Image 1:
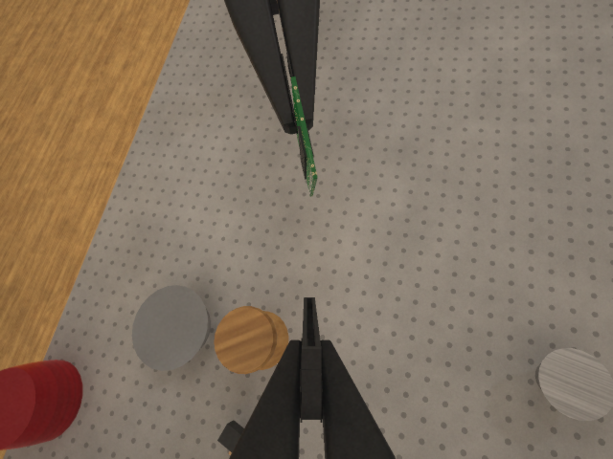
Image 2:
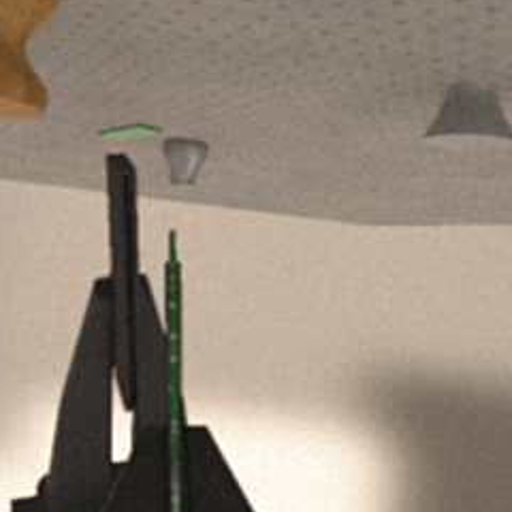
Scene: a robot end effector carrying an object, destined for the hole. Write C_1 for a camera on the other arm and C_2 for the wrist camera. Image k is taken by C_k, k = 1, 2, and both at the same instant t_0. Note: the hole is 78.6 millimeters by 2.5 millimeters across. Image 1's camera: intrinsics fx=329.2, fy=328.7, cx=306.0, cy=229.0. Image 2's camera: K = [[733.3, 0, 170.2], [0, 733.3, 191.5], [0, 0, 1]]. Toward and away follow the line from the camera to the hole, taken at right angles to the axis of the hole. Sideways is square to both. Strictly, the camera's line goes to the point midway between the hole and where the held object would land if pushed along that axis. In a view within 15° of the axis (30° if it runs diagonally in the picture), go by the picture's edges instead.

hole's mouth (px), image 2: (130, 296)
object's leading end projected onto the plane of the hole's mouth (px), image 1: (313, 313)
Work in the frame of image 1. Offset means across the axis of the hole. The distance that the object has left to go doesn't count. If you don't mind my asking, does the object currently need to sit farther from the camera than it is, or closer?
closer
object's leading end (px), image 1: (313, 189)
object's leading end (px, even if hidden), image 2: (174, 380)
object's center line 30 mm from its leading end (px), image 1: (298, 126)
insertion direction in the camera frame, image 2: [-0.21, -0.26, 0.94]
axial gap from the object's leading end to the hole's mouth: 57 mm
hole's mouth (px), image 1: (310, 315)
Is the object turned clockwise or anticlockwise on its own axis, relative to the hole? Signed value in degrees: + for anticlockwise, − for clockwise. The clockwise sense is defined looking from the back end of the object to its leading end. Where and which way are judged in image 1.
0
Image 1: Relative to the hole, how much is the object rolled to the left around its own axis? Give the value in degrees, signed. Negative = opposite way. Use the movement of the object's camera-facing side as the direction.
0
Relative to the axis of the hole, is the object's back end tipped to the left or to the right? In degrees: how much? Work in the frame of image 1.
left, 13°
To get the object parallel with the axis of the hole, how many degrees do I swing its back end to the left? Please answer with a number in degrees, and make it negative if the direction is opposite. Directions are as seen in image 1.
-13
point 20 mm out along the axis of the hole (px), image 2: (141, 323)
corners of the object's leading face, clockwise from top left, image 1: (313, 179), (317, 178), (312, 196), (310, 196)
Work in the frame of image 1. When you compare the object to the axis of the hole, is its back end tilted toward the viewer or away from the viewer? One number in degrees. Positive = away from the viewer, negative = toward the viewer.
-2
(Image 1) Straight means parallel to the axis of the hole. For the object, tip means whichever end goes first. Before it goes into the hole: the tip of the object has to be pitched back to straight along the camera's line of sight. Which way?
Toward the lens
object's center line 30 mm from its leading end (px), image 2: (175, 460)
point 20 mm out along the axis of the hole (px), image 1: (310, 271)
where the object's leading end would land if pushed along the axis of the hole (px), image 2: (134, 289)
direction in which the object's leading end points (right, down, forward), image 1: [0.22, 0.98, 0.02]
